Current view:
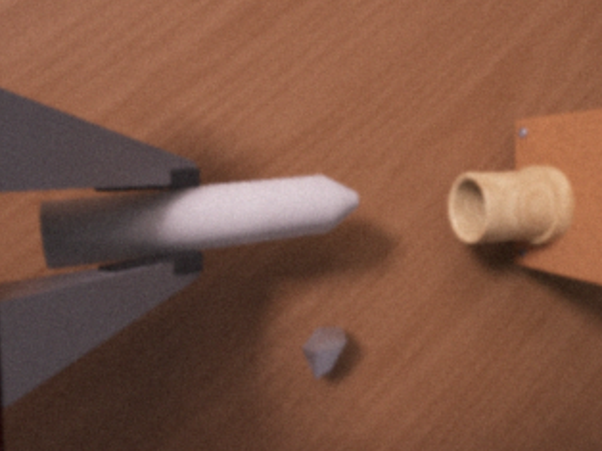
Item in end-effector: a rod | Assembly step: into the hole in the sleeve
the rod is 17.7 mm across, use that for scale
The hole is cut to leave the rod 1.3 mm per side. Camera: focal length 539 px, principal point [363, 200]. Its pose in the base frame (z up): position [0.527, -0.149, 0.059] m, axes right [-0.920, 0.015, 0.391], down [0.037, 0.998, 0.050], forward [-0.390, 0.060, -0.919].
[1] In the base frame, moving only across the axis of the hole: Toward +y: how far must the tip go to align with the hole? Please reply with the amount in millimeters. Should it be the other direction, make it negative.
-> 5
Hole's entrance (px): [466, 208]
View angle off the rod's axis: 67.3 deg

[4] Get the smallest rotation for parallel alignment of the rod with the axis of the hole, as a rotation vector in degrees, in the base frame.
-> [0, 1, -4]
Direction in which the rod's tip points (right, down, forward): [0.91, -0.10, 0.40]

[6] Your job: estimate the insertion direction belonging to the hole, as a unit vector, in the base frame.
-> [-1.00, 0.00, 0.00]
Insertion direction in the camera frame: [0.92, -0.04, 0.39]

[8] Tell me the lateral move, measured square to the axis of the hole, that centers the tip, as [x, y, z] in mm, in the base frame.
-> [0.0, 4.5, -1.9]

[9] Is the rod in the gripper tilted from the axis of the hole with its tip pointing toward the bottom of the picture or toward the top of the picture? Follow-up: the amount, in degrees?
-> Up, 3.9 deg

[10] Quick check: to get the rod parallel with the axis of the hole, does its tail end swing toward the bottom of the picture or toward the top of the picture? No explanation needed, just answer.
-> Up
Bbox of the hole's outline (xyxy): [451, 179, 483, 236]
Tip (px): [354, 200]
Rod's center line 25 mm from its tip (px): [278, 209]

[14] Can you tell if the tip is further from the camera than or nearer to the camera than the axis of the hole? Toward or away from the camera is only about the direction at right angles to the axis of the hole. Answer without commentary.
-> Nearer
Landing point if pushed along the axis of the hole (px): [470, 195]
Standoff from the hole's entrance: 43 mm
